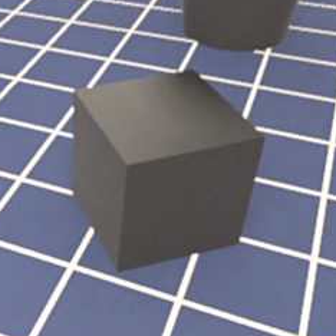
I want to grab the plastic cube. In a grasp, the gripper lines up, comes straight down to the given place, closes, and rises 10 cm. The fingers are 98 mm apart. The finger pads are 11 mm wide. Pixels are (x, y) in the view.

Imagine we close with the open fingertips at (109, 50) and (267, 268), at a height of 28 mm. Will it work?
Yes
